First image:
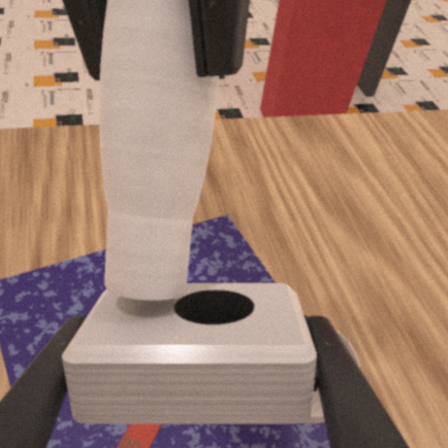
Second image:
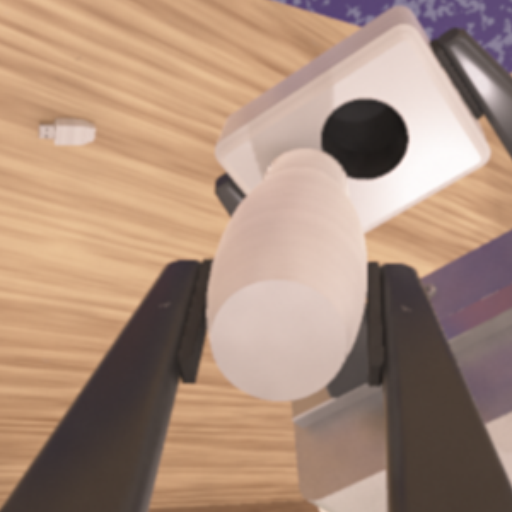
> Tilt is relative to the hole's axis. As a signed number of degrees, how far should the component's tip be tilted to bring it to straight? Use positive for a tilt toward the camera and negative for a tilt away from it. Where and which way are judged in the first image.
-8°

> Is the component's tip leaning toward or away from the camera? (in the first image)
It's leaning toward the camera.

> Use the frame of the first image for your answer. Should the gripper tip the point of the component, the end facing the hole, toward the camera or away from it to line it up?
Away from it

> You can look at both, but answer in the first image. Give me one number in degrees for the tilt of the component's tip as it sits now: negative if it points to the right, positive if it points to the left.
+8°

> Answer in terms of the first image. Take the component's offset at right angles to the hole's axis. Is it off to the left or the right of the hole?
left
